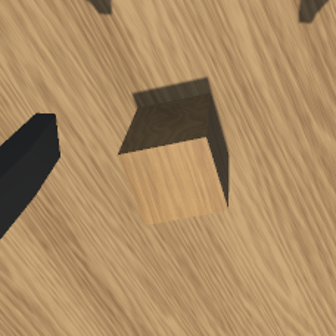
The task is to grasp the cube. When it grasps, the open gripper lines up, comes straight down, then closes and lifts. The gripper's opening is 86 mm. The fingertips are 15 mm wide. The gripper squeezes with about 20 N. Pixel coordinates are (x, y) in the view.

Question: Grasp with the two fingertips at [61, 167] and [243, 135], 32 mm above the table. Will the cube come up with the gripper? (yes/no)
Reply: yes
